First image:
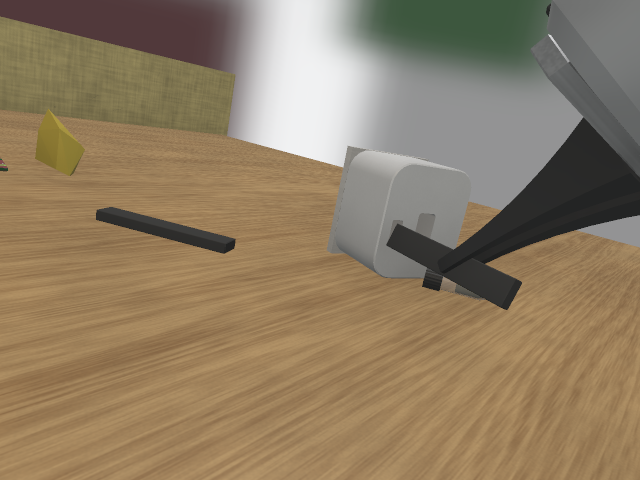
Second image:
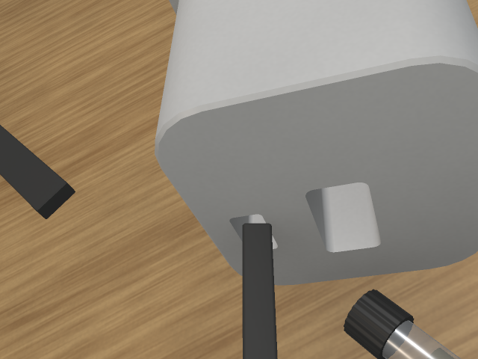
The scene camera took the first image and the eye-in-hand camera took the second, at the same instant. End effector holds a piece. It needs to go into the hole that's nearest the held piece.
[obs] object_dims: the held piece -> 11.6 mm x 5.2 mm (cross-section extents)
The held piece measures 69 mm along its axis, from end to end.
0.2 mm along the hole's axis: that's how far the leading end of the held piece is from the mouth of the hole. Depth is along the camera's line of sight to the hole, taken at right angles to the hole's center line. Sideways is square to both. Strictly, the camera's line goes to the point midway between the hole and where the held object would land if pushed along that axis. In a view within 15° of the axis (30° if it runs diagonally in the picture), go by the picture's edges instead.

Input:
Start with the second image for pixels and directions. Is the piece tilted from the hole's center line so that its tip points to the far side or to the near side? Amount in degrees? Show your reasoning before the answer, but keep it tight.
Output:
Tip at [256, 238]
20 mm back along its center line: [258, 343]
If it were straight, that would be at [254, 343]
The difference has a component of 0.0 px to the near side
At about 2.17 px/mm, that's 0.0 / 2.17 = 0.0 mm
Its tail end leans asin(0.0 / 20) = 0° that way
So: 0°

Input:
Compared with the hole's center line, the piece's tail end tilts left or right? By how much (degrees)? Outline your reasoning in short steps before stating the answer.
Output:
Tip at [256, 238]
20 mm back along its center line: [258, 343]
If it were straight, that would be at [254, 343]
The difference has a component of 3.8 px right
At about 6.08 px/mm, that's 3.8 / 6.08 = 0.6 mm
Its tail end leans asin(0.6 / 20) = 2° that way, so its tip points left
So: right, 2°

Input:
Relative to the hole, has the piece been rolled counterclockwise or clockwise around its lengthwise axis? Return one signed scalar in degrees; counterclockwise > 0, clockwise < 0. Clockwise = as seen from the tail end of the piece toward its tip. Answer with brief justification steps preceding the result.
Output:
Across its tip, its midline runs from [242, 238] to [270, 238]
Matched to the hole, that would run from [243, 241] to [269, 236]
So it's rolled about 18° clockwise
So: -18

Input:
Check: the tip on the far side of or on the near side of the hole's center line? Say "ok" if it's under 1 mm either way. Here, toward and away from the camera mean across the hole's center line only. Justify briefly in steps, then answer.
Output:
The second image: tip at [256, 238], hole at [254, 234]
The first image: tip at [394, 235], hole at [395, 232]
Let g be the gap along the axis, d the offset away from the second image's camera, and s the offset to the right in the second image
s ≈ 0.3 mm
In the second image it looks 0.9 mm out along the axis: 0.85 g + 0.52 d = 0.9
In the first image it looks 1.4 mm across the axis (down is positive): 1.0 d - 0.01 s = 1.4
Solving: g = 0.2 mm, d = 1.4 mm
So: far side

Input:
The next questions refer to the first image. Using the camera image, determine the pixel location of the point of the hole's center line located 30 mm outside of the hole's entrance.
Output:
[437, 253]

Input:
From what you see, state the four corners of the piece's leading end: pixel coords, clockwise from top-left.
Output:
[396, 222], [404, 226], [392, 248], [385, 245]

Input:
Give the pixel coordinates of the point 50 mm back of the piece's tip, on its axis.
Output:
[473, 275]

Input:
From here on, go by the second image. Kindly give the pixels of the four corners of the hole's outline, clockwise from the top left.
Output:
[227, 218], [260, 213], [279, 248], [248, 252]

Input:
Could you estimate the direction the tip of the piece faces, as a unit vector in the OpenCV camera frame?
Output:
[0.00, -0.79, 0.61]

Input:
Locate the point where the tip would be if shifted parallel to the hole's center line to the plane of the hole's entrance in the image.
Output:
[256, 237]

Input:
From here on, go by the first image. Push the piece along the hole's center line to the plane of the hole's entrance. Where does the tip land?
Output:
[394, 235]

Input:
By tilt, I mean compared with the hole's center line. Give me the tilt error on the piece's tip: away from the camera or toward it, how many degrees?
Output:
Toward the camera, 2°
